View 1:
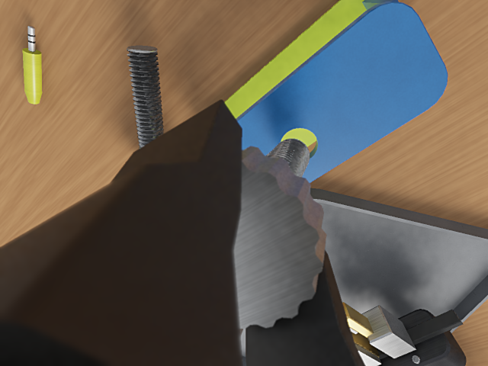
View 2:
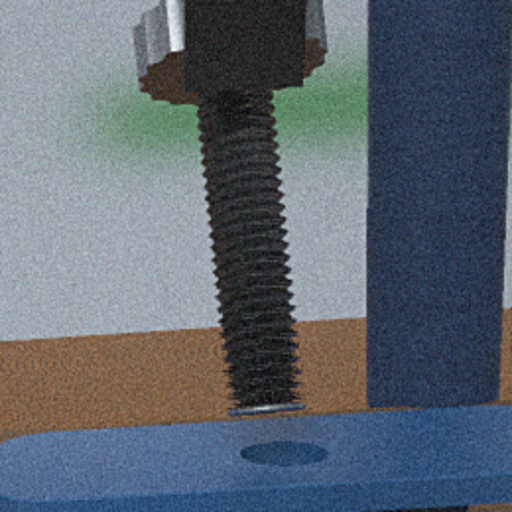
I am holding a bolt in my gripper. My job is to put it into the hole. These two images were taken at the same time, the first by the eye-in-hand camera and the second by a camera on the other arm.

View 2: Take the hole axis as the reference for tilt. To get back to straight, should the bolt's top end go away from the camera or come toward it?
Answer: Toward
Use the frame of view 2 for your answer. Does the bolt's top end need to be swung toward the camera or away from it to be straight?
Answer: The top end needs to be swung toward the camera.
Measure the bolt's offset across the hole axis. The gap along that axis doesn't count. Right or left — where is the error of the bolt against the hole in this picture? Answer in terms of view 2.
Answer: Left
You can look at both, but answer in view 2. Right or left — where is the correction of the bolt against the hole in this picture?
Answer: Right
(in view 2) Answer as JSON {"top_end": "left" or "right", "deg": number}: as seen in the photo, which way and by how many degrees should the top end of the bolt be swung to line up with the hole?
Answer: {"top_end": "right", "deg": 5}
